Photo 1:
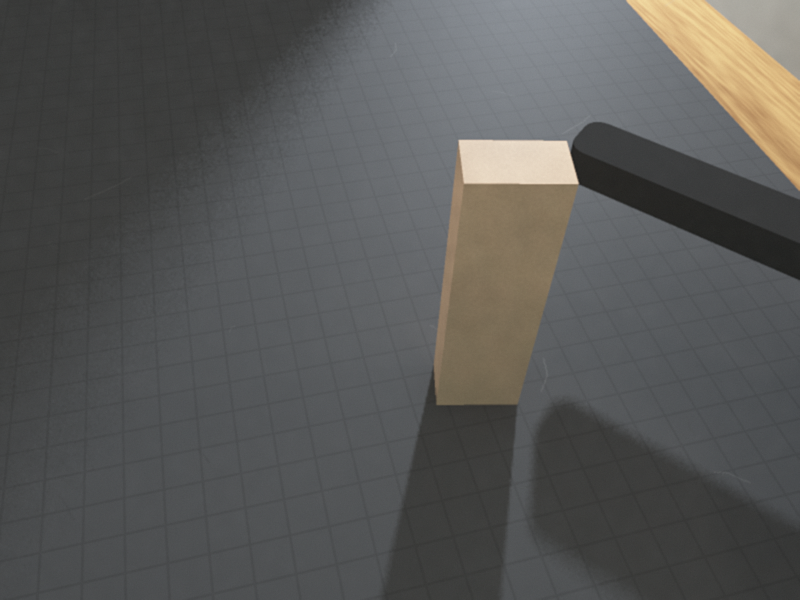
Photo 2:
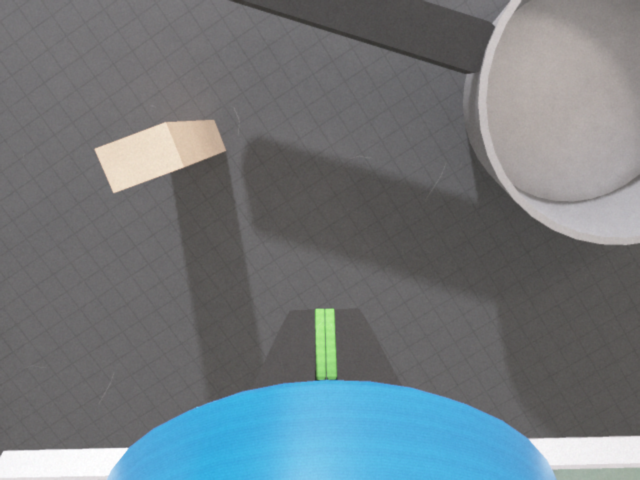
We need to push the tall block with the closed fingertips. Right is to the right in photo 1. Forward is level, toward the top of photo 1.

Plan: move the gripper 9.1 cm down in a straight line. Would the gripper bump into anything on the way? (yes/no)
no
